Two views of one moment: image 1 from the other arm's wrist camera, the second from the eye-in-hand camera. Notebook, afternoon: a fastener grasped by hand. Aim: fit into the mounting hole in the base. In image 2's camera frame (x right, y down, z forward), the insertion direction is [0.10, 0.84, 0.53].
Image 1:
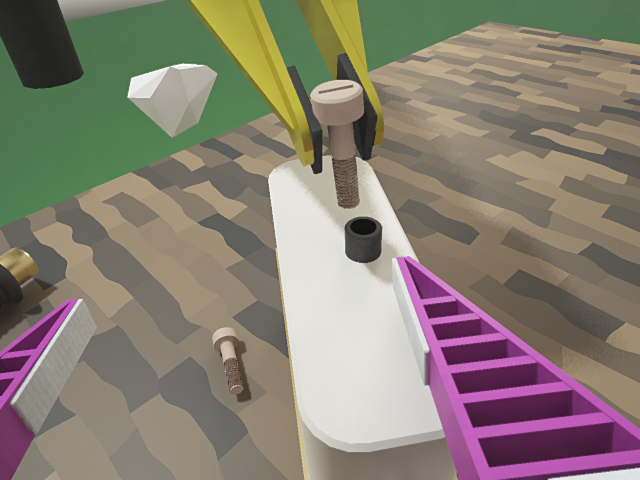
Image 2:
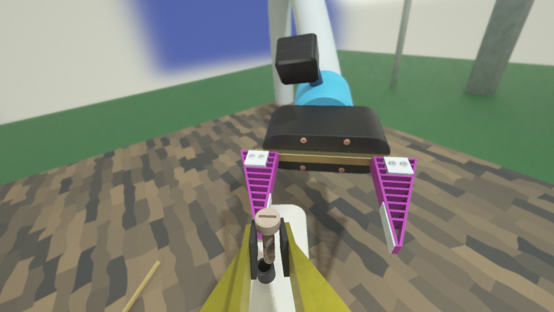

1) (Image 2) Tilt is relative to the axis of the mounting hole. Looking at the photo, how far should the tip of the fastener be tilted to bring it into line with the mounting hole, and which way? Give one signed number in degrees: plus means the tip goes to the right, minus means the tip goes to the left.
5°
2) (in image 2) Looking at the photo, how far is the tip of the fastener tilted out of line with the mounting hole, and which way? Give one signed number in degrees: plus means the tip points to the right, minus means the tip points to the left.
-5°
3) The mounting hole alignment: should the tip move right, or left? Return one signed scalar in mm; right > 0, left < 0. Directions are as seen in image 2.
-3.3
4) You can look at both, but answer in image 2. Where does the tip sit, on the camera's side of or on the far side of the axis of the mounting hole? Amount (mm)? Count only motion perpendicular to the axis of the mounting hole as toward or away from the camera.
2.1 mm to the camera's side
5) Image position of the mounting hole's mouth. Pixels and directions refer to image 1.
(363, 226)
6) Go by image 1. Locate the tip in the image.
(348, 202)
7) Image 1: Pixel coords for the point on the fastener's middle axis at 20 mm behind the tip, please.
(341, 134)
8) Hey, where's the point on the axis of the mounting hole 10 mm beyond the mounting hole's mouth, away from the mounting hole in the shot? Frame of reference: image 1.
(363, 196)
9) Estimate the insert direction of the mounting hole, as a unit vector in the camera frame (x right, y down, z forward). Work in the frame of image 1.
[0.05, 0.78, 0.63]
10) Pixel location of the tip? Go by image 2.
(269, 258)
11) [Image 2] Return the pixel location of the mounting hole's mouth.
(264, 265)
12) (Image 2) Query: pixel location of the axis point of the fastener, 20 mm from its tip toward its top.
(268, 232)
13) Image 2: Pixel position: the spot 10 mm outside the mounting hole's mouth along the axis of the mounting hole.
(261, 254)
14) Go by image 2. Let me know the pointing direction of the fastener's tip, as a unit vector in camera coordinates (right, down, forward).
[0.01, 0.85, 0.53]
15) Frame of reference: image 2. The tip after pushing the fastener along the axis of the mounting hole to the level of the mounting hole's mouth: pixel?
(271, 267)
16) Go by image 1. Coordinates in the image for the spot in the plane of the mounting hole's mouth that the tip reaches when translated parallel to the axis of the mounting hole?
(349, 226)
